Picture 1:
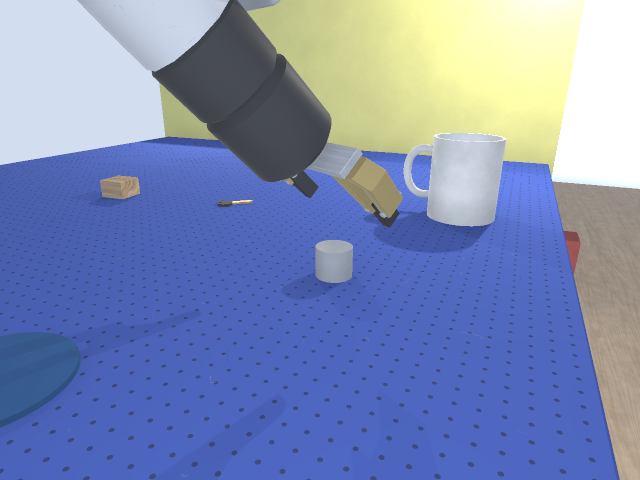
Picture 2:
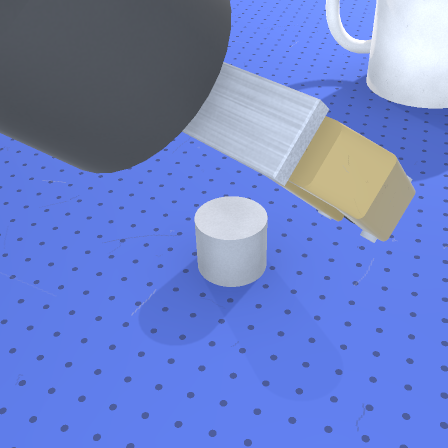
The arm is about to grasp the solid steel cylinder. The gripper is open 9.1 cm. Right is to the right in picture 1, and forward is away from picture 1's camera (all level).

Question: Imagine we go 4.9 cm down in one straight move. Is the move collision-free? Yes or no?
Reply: Yes
